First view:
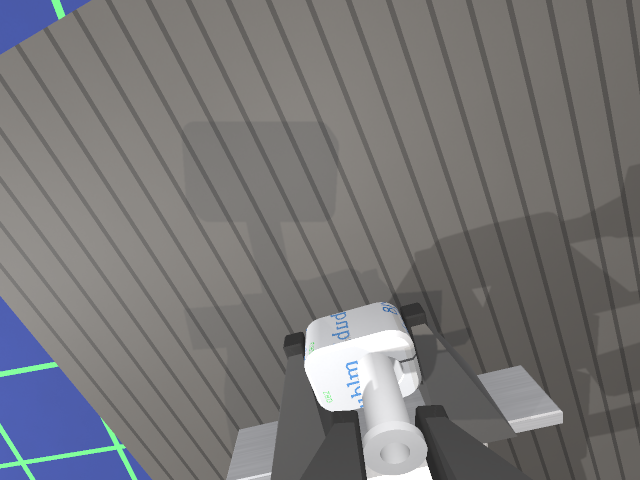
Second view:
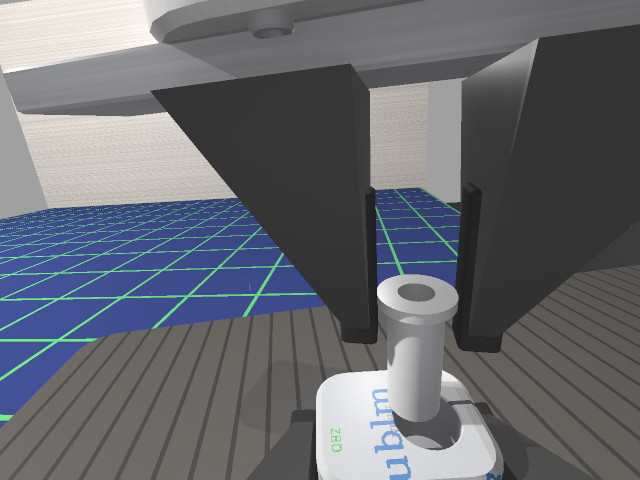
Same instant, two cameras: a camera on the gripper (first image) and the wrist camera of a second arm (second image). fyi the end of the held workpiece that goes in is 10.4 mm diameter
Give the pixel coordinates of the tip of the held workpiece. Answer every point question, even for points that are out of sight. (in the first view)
(374, 367)
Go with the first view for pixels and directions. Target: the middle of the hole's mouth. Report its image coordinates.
(382, 374)
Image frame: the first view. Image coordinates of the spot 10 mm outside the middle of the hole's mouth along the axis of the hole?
(390, 402)
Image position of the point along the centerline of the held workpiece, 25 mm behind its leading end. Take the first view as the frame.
(394, 450)
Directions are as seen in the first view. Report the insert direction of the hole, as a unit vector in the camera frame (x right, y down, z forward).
[-0.02, -0.35, 0.94]
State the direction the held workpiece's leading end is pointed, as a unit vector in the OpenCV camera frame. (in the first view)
[0.00, -0.33, 0.94]
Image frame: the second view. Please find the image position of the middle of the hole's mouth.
(426, 417)
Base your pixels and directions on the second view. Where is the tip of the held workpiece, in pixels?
(413, 399)
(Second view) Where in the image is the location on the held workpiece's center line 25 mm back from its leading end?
(416, 294)
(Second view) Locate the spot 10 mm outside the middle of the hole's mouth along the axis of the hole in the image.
(429, 378)
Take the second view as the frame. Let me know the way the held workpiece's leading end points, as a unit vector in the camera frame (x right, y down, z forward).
[0.08, 0.94, 0.34]
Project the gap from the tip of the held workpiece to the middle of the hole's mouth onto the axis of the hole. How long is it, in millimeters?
0 mm
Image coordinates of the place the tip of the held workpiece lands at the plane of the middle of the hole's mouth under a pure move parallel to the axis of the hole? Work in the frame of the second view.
(413, 401)
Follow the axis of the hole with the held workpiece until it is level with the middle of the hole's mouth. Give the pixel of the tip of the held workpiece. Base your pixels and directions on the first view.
(374, 366)
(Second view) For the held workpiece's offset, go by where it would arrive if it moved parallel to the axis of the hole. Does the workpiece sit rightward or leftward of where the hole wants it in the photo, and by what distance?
Leftward, 3 mm
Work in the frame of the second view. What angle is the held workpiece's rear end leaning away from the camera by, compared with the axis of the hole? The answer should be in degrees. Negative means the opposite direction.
1
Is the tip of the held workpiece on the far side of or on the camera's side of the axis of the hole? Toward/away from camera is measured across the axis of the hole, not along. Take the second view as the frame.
Far side
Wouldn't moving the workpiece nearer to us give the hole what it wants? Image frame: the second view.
Yes
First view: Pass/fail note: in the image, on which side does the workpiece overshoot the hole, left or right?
Left
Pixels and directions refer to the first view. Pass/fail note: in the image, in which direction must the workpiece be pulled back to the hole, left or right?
Right
